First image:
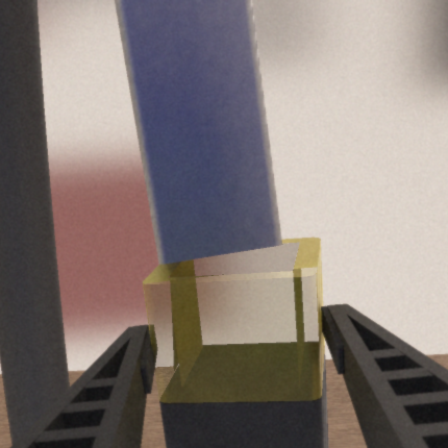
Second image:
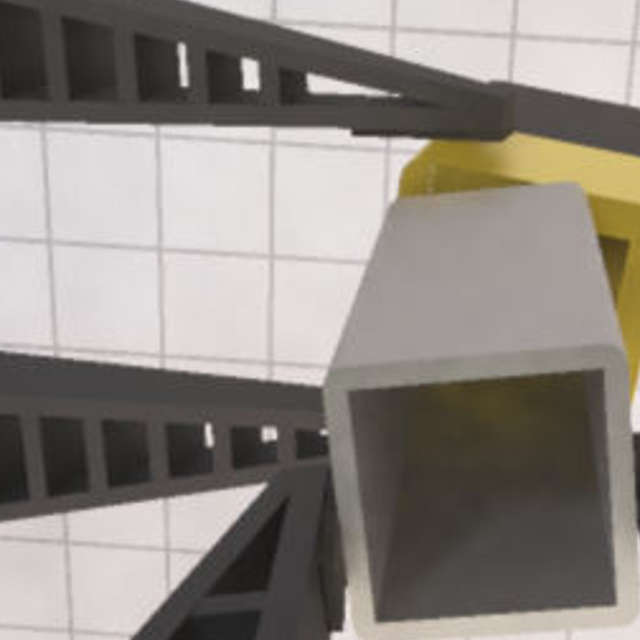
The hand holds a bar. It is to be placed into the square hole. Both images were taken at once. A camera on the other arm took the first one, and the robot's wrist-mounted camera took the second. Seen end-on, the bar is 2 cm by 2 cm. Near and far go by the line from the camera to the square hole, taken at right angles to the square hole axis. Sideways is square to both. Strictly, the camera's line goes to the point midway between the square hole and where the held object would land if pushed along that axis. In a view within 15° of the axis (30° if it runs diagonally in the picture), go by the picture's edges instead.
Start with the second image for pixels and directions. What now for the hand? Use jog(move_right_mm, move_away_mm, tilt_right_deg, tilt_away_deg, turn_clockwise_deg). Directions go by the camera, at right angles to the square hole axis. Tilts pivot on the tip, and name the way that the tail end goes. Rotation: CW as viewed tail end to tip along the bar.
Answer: jog(3.2, 2.3, -6, 7, 15)
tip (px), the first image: (216, 251)
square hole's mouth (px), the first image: (237, 258)
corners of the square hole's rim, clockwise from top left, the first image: (192, 248), (299, 242), (292, 271), (167, 277)
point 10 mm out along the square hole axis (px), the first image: (232, 200)
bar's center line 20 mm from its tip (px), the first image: (198, 129)
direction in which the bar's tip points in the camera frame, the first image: [0.15, 0.96, 0.24]
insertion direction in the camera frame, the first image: [0.10, 0.92, 0.38]
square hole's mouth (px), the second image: (513, 316)
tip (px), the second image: (492, 288)
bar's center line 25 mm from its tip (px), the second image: (490, 350)
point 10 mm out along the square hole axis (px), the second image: (498, 345)
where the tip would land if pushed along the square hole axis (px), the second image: (496, 283)
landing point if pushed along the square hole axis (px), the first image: (217, 263)
